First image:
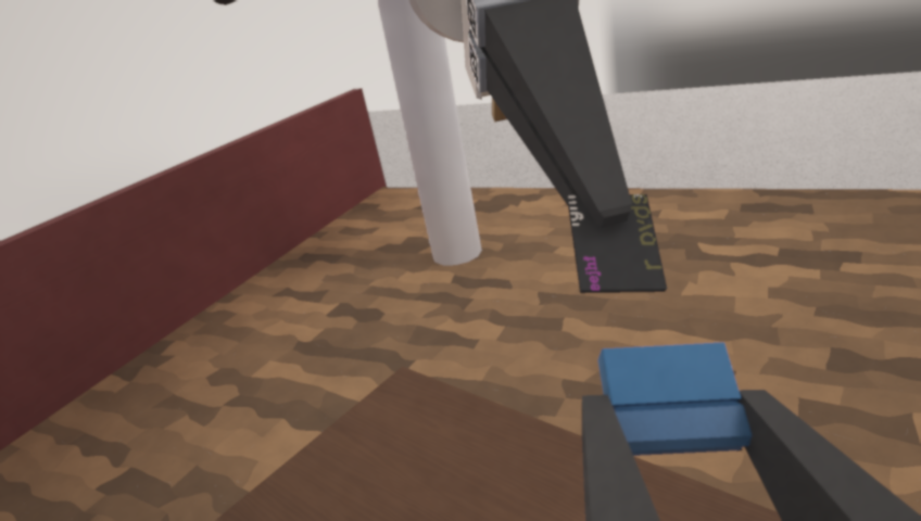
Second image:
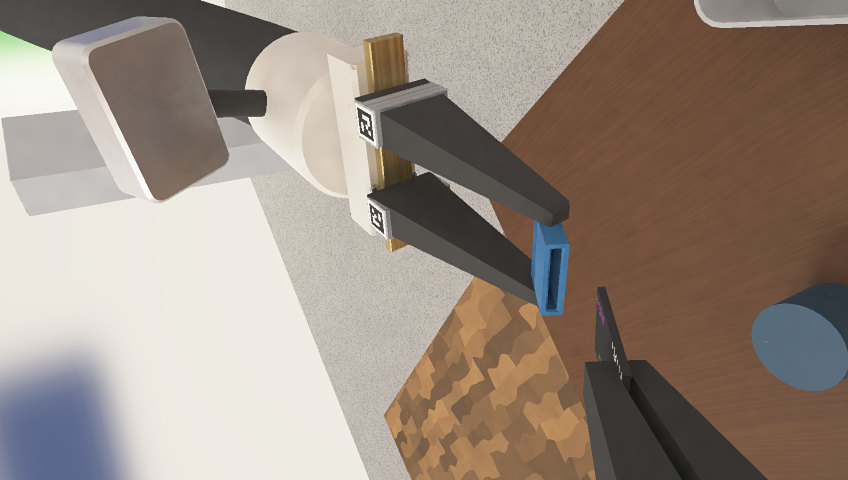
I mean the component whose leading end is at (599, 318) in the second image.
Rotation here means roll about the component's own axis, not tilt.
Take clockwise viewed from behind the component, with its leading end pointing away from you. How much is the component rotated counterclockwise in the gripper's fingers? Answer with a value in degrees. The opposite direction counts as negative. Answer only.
+4
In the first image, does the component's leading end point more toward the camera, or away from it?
Toward
